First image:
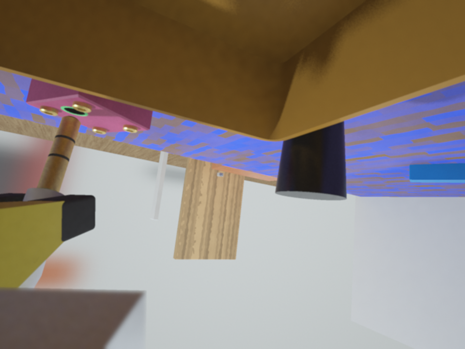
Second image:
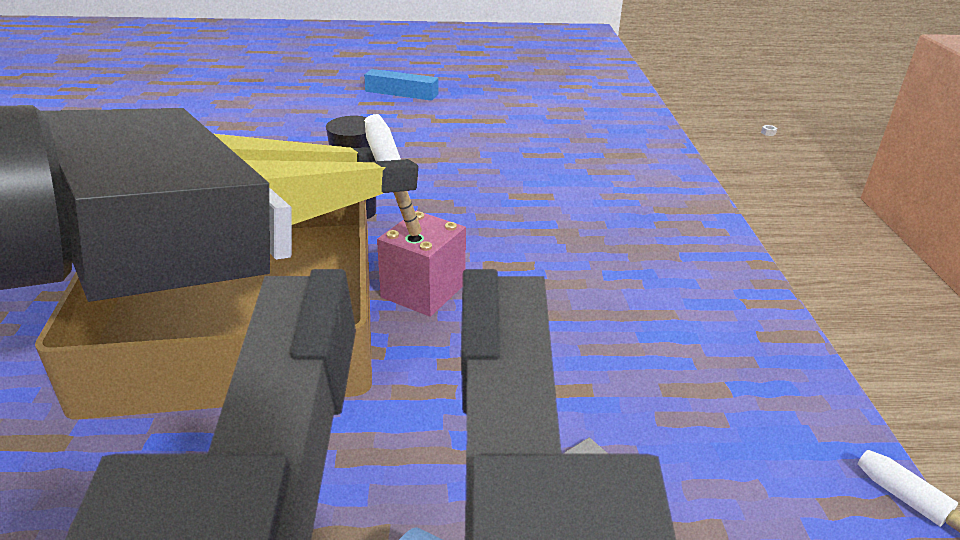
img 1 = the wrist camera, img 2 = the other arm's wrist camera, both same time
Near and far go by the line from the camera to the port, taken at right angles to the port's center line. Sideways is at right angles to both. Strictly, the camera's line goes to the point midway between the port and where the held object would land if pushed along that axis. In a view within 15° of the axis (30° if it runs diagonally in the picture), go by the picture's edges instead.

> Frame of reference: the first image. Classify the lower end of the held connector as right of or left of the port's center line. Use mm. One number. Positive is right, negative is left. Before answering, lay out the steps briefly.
Tip at (72, 119), port at (74, 111)
Gap along the axis ≈ 3.1 mm
Pushed straight in, it lands at (73, 111)
Its miss has a component of 0.8 px left
Scale that way ≈ 3.15 px/mm
Offset = 0.8 / 3.15 = 0.3 mm
Final answer: -0.3
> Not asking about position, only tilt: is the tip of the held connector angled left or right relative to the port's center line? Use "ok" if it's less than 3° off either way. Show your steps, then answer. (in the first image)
Tip at (72, 119)
30 mm back along its center line: (46, 193)
If it were straight, that would be at (54, 197)
The difference has a component of 8.4 px left
At about 3.5 px/mm, that's 8.4 / 3.5 = 2.4 mm
Its back end leans asin(2.4 / 30) = 5° that way, so its tip points right
Final answer: right
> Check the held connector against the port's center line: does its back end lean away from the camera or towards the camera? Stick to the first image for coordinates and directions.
towards
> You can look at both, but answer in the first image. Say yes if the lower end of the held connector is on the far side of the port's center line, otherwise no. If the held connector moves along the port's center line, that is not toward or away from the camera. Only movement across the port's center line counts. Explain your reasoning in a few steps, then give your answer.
The first image: tip at (72, 119), port at (74, 111)
The second image: tip at (416, 233), port at (414, 238)
Let g be the gap along the axis, d the offset away from the first image's camera, and s the offset to the right in the first image
s ≈ -0.2 mm
In the first image it looks 3.2 mm out along the axis: 0.96 g + 0.27 d = 3.2
In the second image it looks 0.8 mm across the axis (right is positive): 1.0 d + 0.09 s = 0.8
Solving: g = 3.1 mm, d = 0.8 mm
Final answer: yes
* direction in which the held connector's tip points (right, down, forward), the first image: [0.02, -0.91, 0.41]
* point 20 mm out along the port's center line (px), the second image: (413, 201)
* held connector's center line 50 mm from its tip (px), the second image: (381, 142)
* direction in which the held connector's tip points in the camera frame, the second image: [0.24, 0.76, 0.61]
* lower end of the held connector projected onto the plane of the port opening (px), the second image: (416, 238)
